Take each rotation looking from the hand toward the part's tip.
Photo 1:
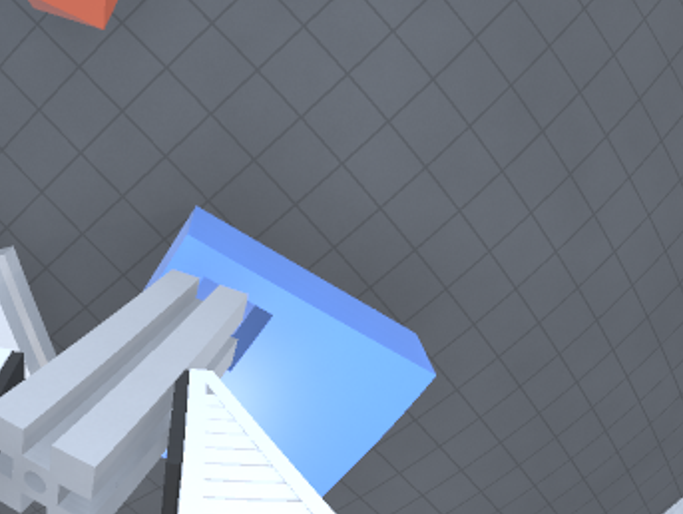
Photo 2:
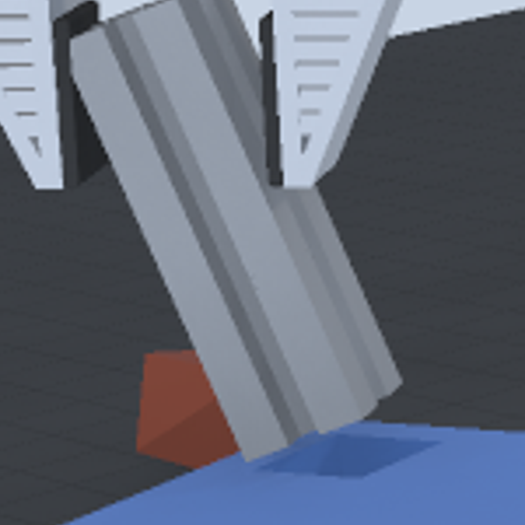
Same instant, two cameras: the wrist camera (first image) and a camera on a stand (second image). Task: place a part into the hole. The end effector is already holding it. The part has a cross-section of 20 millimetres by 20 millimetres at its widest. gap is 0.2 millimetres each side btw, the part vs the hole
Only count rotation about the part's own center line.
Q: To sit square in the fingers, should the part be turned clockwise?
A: no
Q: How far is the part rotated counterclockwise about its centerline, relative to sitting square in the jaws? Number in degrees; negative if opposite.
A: -6
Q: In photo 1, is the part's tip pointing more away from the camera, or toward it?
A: away
